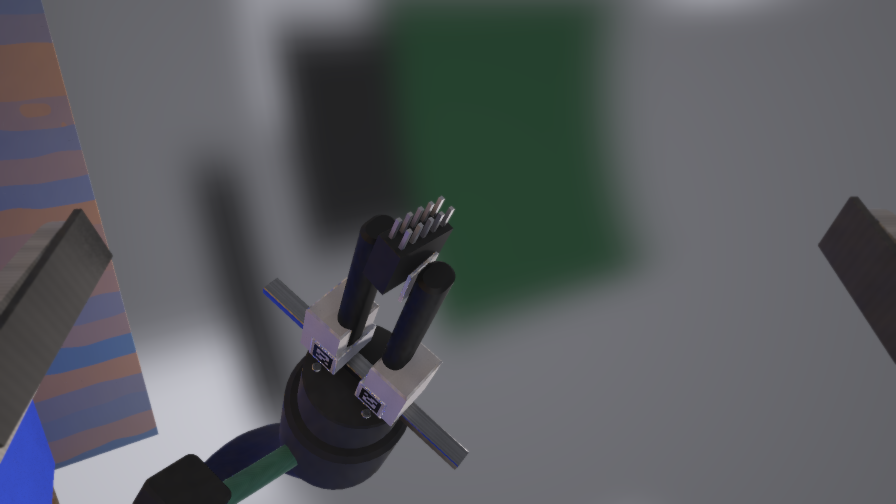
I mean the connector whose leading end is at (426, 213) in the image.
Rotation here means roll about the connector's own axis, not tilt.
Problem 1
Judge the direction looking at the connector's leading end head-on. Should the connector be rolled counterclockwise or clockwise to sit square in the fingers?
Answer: counterclockwise

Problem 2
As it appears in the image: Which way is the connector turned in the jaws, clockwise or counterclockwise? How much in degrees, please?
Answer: clockwise, 7°

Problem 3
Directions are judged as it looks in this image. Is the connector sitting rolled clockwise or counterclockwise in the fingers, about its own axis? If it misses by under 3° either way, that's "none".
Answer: clockwise

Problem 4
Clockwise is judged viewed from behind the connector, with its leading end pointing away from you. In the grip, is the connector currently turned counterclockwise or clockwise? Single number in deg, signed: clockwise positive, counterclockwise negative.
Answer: -7
